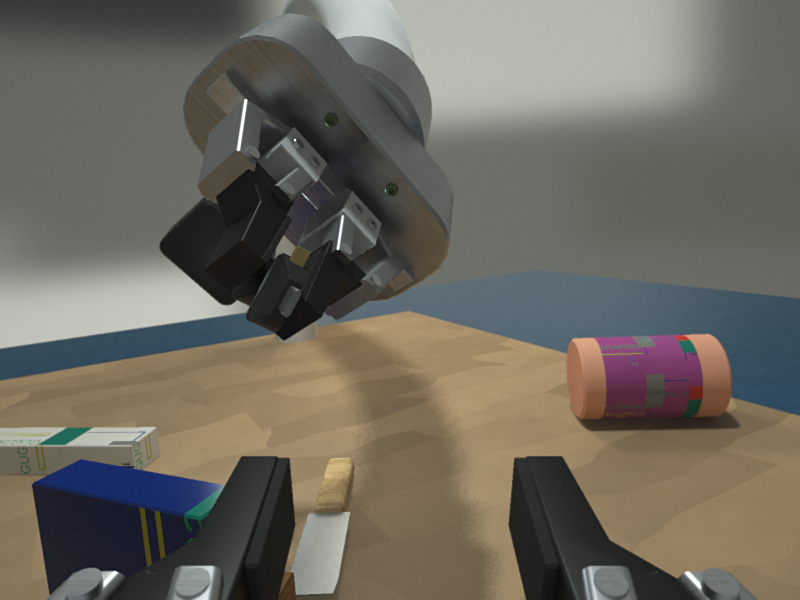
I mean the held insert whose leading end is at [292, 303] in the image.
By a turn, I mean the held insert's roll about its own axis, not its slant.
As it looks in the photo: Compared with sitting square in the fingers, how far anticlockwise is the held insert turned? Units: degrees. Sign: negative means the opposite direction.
16
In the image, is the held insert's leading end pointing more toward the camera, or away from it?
Toward
